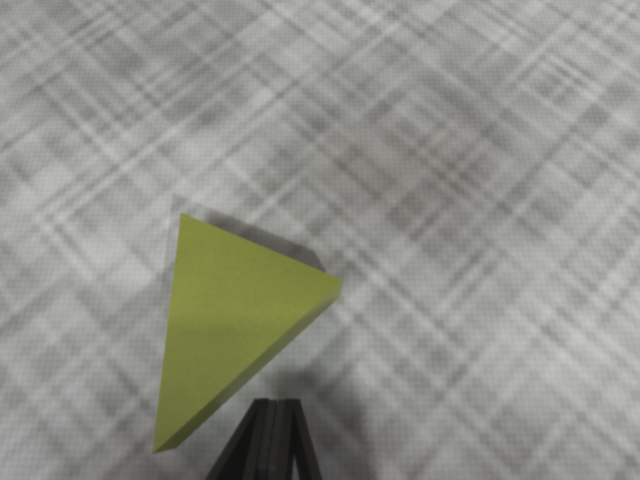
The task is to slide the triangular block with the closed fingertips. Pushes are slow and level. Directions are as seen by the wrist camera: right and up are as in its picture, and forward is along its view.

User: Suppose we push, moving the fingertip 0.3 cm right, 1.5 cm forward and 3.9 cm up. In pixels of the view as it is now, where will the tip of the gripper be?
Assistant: (295, 248)

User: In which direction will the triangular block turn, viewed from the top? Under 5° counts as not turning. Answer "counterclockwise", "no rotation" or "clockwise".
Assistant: counterclockwise

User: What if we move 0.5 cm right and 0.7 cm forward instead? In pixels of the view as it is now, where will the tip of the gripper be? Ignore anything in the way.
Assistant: (302, 411)
